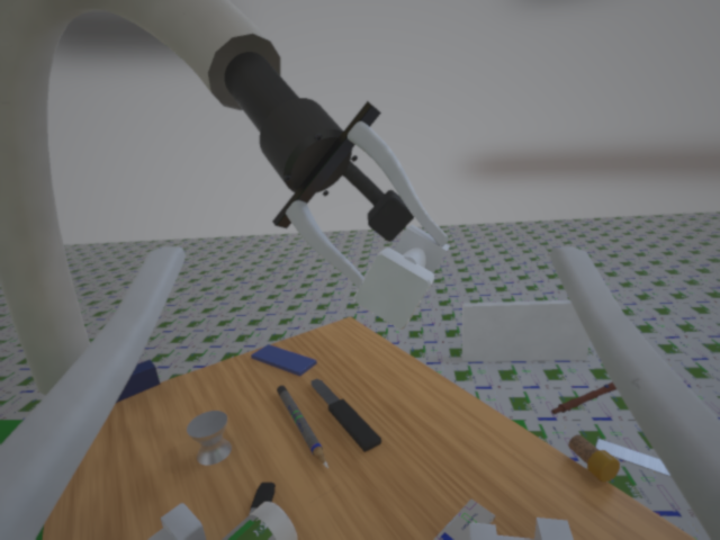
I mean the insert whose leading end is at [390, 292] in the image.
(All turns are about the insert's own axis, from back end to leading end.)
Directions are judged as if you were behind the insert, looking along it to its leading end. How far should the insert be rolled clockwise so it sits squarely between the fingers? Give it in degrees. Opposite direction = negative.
-15
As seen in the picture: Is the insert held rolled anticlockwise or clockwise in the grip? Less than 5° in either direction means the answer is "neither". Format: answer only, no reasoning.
anticlockwise
